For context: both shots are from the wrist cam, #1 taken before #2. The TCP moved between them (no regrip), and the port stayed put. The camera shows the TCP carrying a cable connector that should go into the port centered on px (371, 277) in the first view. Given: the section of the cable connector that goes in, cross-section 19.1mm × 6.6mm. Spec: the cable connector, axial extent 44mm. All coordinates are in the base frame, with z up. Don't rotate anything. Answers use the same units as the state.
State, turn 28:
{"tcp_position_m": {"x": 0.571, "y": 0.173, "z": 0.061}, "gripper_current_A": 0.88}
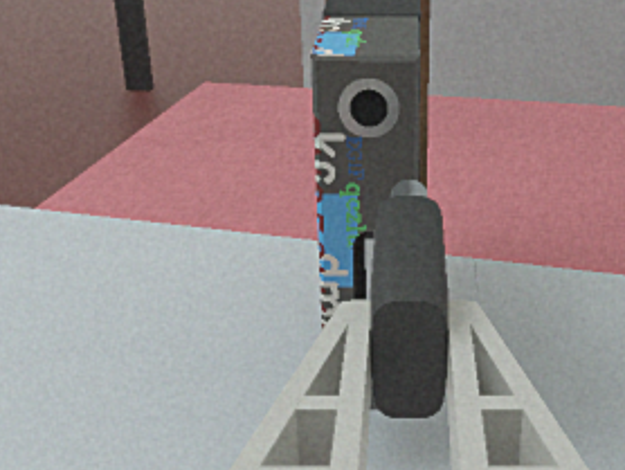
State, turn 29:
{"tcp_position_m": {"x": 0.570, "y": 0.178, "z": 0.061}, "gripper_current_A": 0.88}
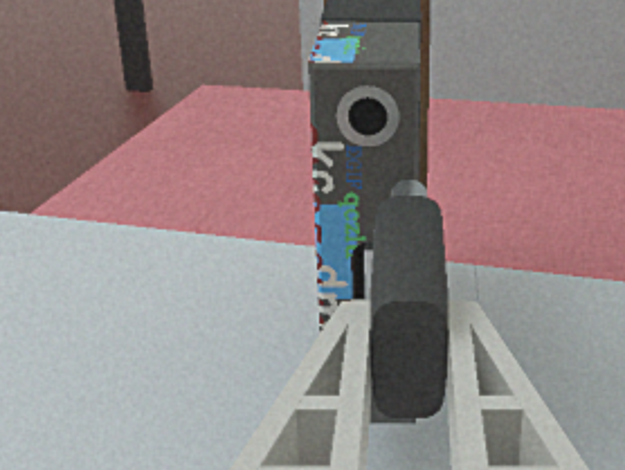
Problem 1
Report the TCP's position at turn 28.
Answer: {"x": 0.571, "y": 0.173, "z": 0.061}
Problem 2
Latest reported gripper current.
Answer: 0.88 A
